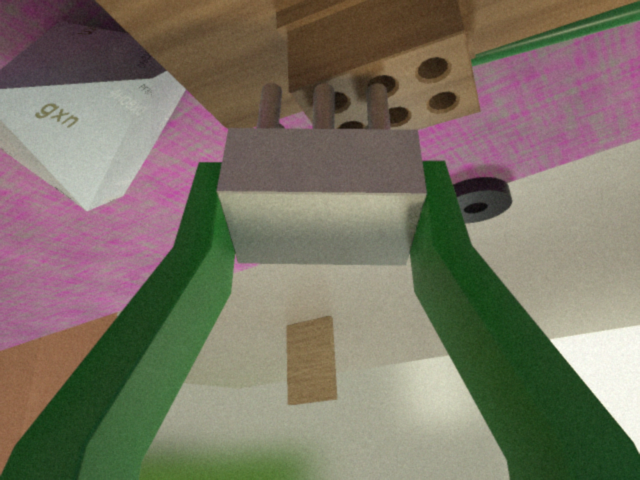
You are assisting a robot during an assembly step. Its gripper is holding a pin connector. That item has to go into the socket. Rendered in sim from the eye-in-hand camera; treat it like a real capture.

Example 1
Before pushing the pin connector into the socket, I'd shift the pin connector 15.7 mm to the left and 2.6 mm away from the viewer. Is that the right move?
No. That move goes the wrong way. Tilt the pin connector's tail end 3 degrees to the right and 9 degrees away from the viewer, pivoting on its leading end. Roll it 23 degrees anticlockwise, as seen from its tail end. Move the pin connector 15.7 mm to the right and 2.6 mm away from the viewer. Then slide it straight in.

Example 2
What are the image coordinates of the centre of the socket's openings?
[389, 103]

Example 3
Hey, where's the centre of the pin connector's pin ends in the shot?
[324, 111]

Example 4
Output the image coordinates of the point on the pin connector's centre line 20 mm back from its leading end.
[322, 175]

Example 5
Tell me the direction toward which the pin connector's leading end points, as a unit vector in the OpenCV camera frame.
[0.02, -0.82, 0.57]

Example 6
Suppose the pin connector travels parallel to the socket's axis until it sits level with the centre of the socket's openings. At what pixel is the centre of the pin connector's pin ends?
[323, 104]

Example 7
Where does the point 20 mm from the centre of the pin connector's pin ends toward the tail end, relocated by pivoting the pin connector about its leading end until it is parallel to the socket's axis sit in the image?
[328, 183]
